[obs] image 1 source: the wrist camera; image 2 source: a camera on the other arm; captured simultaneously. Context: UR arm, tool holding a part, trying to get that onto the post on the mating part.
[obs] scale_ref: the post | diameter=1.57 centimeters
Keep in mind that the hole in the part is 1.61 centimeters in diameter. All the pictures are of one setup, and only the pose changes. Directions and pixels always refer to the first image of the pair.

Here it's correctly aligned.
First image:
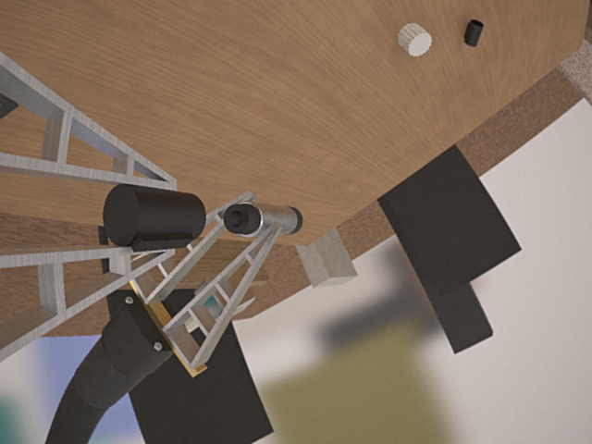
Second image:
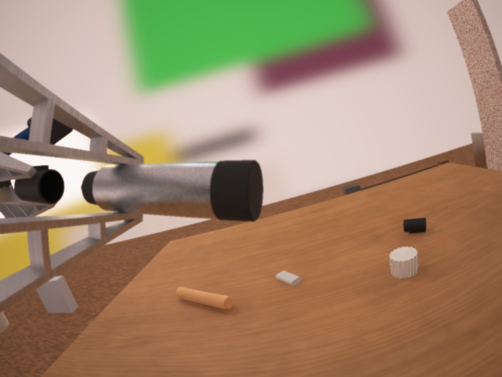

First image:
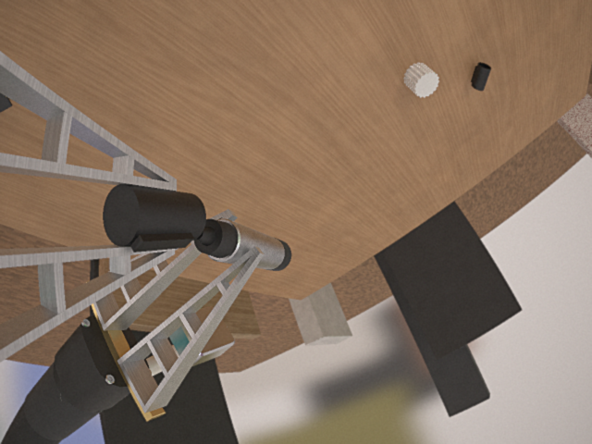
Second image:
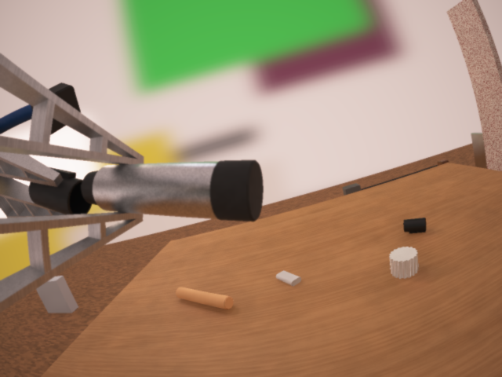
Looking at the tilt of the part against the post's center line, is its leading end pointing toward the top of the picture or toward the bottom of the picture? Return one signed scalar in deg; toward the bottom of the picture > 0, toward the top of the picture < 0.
-11

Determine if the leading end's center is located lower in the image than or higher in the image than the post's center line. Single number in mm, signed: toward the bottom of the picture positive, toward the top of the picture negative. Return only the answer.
-4.5

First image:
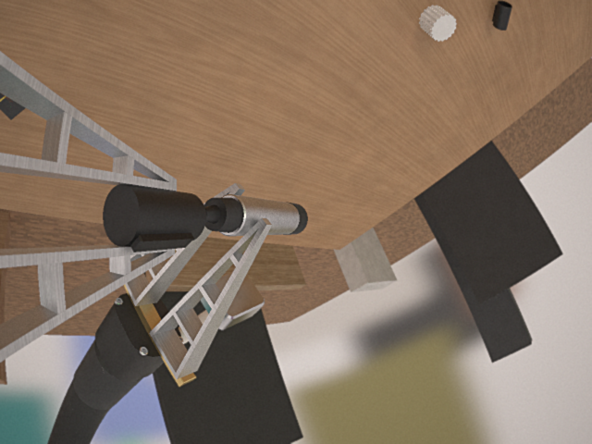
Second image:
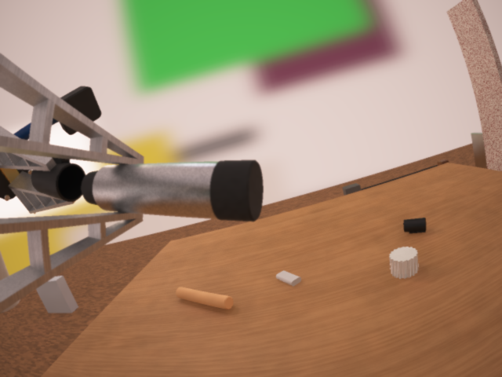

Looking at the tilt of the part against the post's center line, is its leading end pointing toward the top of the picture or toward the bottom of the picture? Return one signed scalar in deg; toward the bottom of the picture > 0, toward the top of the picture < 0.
0

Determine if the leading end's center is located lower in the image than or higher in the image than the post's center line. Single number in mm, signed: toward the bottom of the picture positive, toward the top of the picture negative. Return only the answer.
1.8

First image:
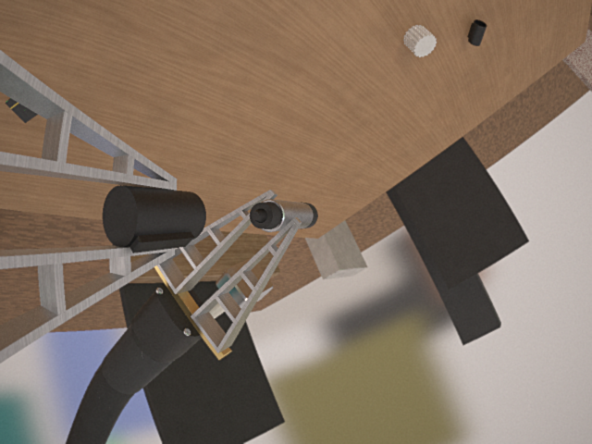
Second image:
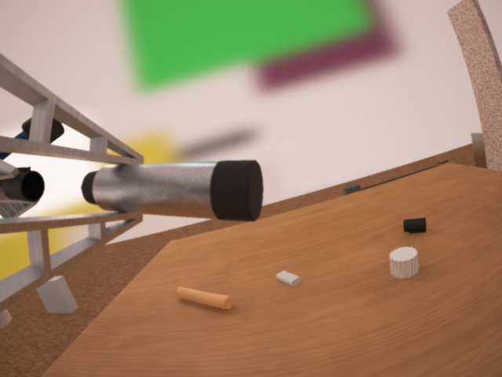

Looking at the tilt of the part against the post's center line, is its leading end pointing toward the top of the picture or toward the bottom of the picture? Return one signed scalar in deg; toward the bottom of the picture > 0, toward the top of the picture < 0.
0

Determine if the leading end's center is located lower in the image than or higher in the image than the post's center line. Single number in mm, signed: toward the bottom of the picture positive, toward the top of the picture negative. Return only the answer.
0.0

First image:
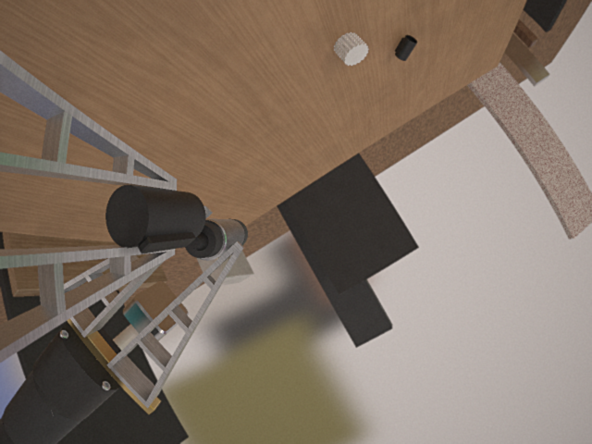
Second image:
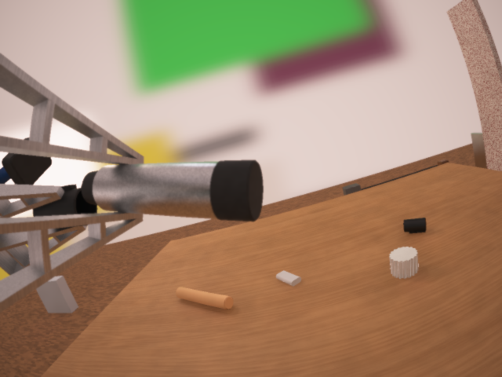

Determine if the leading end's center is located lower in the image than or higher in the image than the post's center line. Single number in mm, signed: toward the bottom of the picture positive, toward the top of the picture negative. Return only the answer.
-10.2
